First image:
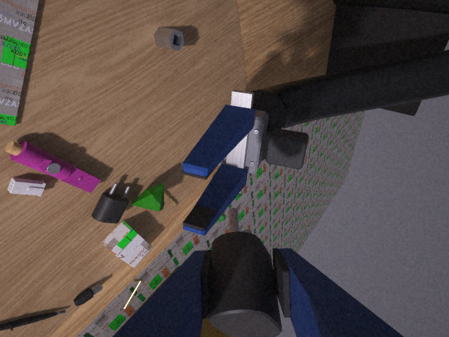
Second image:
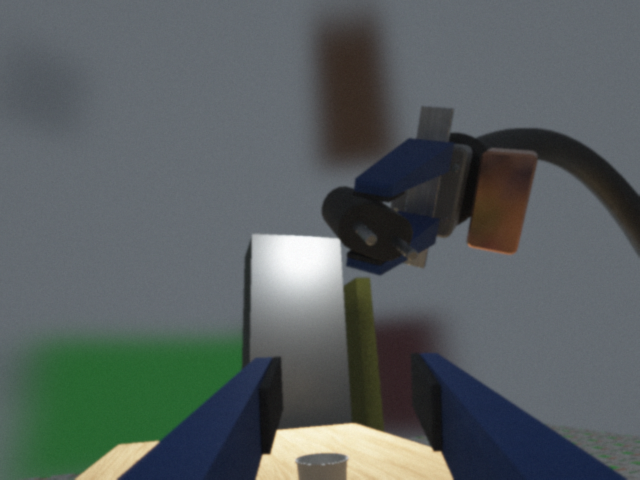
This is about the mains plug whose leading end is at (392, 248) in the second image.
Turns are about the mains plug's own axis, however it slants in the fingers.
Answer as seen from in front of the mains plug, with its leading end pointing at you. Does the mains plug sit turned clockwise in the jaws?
Yes
